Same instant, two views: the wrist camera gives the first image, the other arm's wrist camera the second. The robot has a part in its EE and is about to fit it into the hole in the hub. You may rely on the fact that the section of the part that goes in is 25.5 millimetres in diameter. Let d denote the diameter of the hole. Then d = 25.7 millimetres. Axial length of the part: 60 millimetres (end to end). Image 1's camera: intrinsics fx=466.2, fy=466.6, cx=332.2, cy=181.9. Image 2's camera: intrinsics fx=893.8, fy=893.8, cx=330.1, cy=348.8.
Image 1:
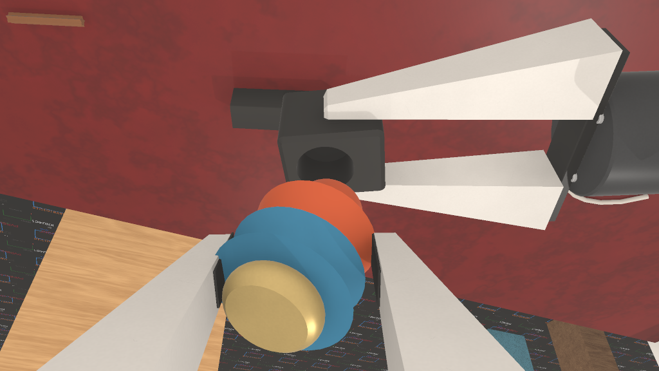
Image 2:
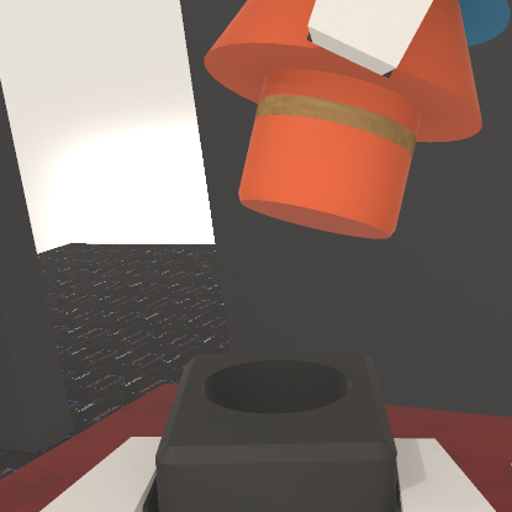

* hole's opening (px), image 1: (325, 169)
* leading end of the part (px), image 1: (331, 206)
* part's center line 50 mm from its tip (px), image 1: (280, 294)
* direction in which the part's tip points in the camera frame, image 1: [0.31, -0.49, 0.82]
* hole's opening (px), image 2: (276, 384)
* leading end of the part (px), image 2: (315, 220)
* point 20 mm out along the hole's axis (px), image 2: (273, 271)
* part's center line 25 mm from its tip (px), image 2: (350, 65)
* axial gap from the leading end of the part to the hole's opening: 29.2 mm
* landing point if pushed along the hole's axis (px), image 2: (316, 391)
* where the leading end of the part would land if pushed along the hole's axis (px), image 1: (331, 157)

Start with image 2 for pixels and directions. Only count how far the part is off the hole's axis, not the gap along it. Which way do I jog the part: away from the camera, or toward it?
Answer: away

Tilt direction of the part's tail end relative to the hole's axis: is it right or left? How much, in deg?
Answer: right, 14 degrees

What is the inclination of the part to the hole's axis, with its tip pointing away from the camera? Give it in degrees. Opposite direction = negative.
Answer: -17

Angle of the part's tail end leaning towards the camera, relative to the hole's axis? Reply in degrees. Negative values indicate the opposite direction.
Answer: -17
